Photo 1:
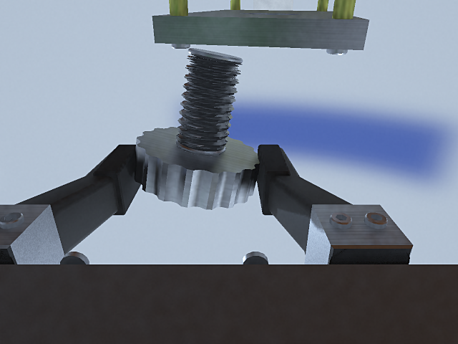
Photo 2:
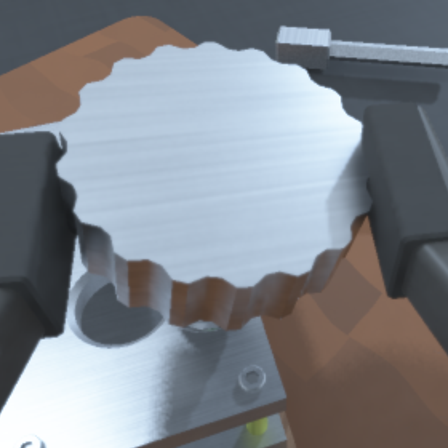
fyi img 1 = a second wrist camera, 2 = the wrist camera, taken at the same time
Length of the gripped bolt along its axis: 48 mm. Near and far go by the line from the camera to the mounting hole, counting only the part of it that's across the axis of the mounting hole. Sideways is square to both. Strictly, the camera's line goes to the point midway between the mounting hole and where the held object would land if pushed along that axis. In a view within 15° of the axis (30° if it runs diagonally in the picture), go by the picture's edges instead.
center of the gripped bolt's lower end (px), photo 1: (216, 53)
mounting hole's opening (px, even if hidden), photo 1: (269, 35)
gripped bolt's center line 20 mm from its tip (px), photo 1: (206, 110)
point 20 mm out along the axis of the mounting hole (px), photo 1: (265, 93)
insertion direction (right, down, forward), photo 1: [0.01, -0.88, -0.47]
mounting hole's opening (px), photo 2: (121, 299)
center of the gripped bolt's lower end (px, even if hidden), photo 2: (201, 291)
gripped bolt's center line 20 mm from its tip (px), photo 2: (209, 242)
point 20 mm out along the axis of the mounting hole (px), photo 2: (99, 245)
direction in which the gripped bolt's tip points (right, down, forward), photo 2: [-0.21, 0.60, 0.77]
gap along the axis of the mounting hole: 5.5 mm
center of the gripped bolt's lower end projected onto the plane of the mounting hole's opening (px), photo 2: (204, 304)
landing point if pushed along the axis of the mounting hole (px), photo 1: (215, 35)
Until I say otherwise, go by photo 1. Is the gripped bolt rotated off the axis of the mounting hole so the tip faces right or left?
right
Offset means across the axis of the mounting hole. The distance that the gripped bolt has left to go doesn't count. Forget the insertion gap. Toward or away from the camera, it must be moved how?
Away from the camera
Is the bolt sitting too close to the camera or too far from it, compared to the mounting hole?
Too close
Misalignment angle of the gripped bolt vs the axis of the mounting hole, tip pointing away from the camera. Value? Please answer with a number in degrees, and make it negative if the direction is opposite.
6
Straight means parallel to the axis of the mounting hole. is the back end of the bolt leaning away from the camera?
no
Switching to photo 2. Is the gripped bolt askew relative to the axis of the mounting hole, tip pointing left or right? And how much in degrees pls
left, 9°
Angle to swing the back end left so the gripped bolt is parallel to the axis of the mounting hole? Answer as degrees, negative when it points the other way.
9
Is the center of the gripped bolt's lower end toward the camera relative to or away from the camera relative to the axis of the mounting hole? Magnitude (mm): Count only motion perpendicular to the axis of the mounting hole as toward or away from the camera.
toward, 8.4 mm
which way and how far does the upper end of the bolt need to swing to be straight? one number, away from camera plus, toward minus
+8°
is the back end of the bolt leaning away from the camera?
no
